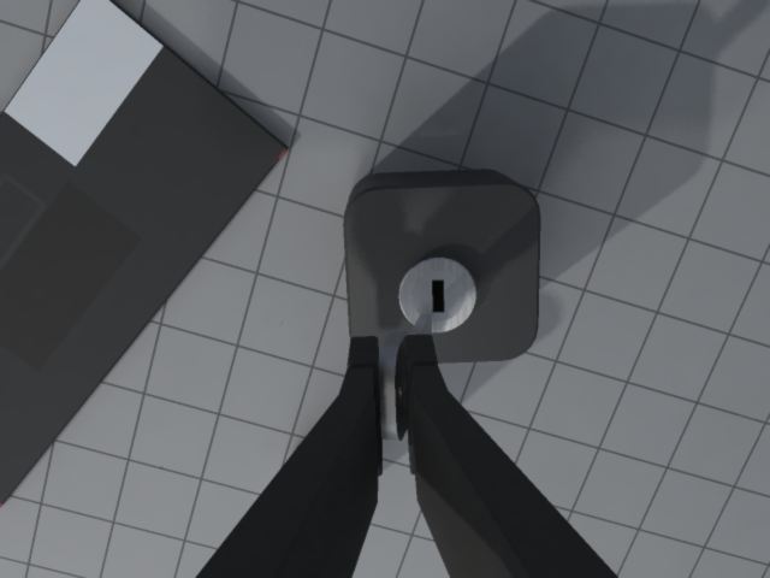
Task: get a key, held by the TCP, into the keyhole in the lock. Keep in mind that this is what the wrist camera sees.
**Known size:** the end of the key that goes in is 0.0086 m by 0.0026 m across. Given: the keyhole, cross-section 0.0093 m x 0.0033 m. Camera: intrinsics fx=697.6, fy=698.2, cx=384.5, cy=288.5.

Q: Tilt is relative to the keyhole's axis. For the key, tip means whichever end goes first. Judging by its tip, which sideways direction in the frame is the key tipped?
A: Right
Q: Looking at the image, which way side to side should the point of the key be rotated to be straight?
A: Left
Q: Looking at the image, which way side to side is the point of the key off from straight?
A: Right
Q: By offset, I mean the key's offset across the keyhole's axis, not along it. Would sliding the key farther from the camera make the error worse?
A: Yes
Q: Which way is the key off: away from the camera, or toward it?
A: away
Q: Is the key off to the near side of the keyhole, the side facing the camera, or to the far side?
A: far
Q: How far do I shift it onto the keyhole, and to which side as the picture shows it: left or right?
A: 5 mm to the right
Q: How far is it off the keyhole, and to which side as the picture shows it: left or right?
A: 5 mm to the left
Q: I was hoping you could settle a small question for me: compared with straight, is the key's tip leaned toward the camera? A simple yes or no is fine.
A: No
